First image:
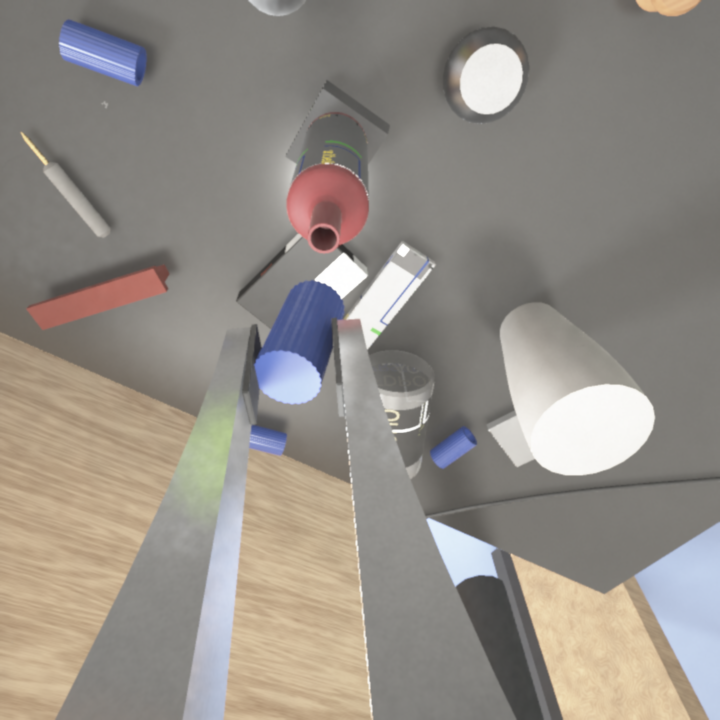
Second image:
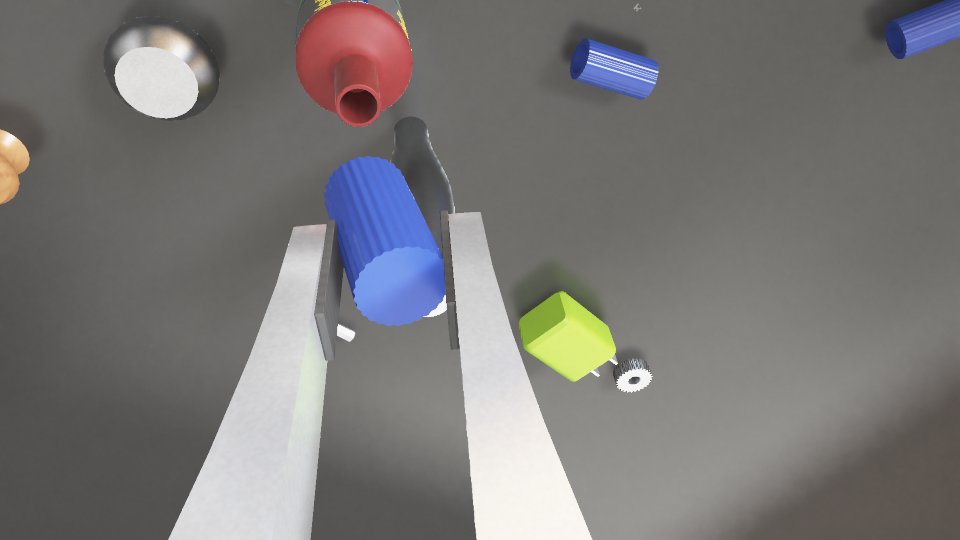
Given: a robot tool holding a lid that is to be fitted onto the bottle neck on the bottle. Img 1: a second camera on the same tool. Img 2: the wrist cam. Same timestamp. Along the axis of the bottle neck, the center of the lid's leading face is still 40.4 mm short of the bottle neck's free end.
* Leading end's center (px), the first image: (315, 305)
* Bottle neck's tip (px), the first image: (323, 238)
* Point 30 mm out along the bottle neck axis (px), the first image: (317, 284)
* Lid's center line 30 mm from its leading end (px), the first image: (287, 376)
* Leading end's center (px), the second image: (365, 193)
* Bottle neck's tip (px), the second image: (358, 106)
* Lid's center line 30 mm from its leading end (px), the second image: (401, 285)
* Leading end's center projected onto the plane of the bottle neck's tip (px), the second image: (357, 104)
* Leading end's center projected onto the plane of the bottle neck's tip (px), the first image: (324, 240)
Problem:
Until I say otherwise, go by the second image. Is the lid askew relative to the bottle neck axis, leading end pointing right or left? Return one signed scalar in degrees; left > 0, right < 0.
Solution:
+9
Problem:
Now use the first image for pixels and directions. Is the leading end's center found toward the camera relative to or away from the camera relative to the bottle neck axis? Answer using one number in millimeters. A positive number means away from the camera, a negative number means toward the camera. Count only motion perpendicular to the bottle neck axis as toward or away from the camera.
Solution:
+0.6
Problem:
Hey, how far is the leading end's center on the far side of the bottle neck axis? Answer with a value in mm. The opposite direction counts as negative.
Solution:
+0.6
